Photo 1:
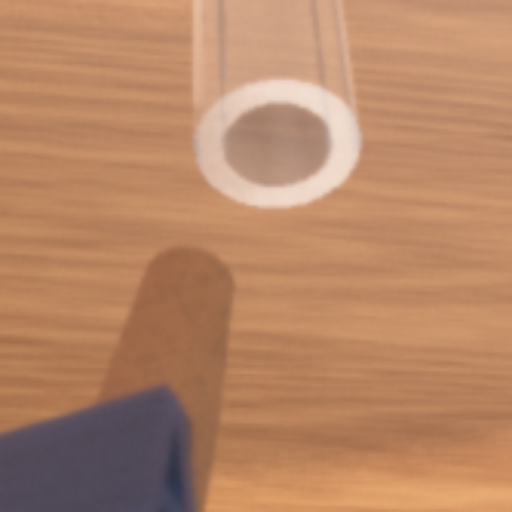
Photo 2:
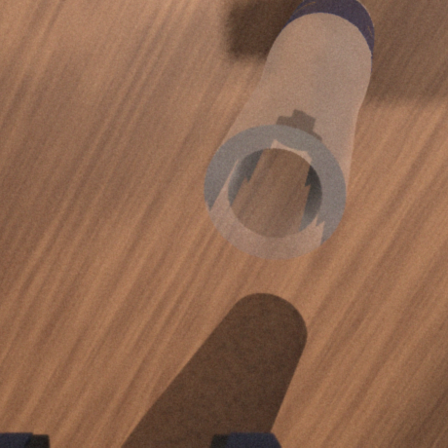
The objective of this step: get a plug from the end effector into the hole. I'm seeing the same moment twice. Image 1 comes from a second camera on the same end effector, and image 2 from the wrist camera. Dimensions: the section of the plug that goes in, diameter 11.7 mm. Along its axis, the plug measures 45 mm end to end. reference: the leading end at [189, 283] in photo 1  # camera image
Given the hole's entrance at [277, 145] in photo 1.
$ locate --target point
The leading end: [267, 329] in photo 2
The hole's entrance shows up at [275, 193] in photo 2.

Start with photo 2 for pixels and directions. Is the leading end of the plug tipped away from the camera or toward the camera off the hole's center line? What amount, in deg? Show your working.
Leading end at [267, 329]
20 mm back along its center line: [203, 437]
If it were straight, that would be at [241, 425]
The difference has a component of 24.7 px away from the camera
At about 9.3 px/mm, that's 24.7 / 9.3 = 2.7 mm
Its back end leans asin(2.7 / 20) = 8° that way, so its leading end points toward the camera
Answer: 8° toward
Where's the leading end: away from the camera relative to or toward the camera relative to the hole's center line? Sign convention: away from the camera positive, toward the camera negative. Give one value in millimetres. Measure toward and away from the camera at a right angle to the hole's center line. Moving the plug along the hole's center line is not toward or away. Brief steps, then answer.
Photo 2: leading end at [267, 329], hole at [275, 193]
Photo 1: leading end at [189, 283], hole at [277, 145]
Let g be the gap along the axis, d the offset away from photo 2's camera, and s the offset to the right in photo 2
s ≈ 3.9 mm
In photo 2 it looks 14.9 mm out along the axis: 0.33 g + 0.94 d - 0.04 s = 14.9
In photo 1 it looks 13.5 mm out along the axis: 0.64 g + 0.01 d + 0.77 s = 13.5
Solving: g = 16.2 mm, d = 10.3 mm
Answer: 10.3
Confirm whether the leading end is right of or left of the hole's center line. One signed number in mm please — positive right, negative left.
3.9
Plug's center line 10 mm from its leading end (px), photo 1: [174, 343]
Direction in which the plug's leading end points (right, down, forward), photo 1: [0.17, -0.53, 0.83]
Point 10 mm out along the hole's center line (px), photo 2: [265, 220]
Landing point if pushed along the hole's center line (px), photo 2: [282, 273]
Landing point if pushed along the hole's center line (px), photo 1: [188, 180]
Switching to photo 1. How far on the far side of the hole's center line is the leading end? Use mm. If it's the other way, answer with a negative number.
4.5
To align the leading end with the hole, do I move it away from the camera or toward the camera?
Toward
